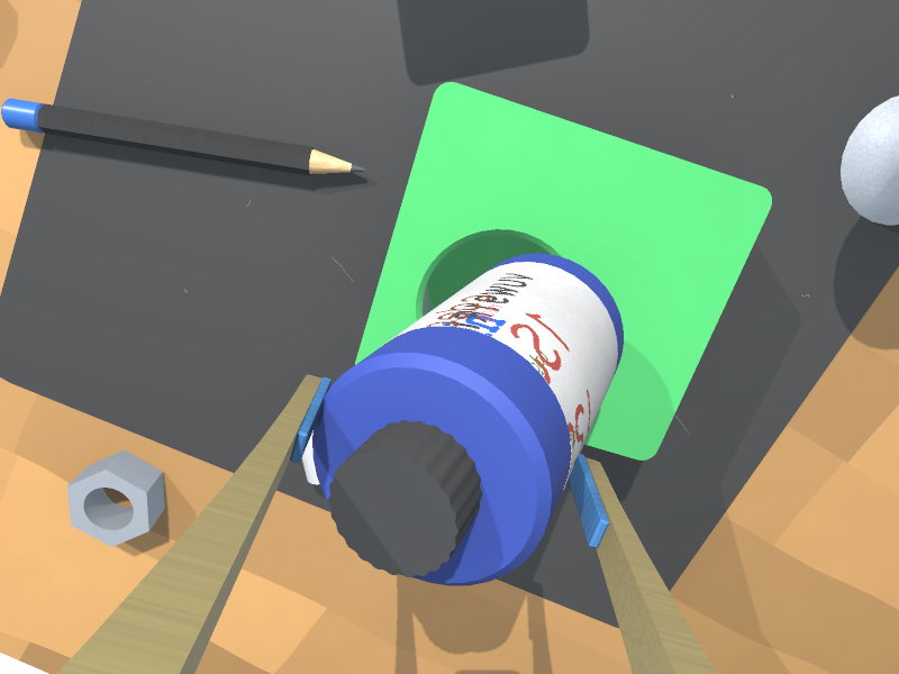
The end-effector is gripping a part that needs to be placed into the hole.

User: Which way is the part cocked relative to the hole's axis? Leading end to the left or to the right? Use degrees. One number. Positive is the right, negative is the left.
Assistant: 20

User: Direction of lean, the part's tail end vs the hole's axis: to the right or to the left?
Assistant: Left

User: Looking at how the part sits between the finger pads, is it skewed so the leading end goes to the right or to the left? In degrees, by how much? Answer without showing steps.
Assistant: 20° right
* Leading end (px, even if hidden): [541, 332]
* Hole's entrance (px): [498, 311]
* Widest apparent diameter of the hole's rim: 153 px
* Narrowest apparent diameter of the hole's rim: 145 px
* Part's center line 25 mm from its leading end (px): [518, 361]
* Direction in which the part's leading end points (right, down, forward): [0.36, -0.31, 0.88]
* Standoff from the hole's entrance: 23.2 mm
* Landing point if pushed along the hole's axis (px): [533, 309]
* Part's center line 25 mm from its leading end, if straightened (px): [553, 363]
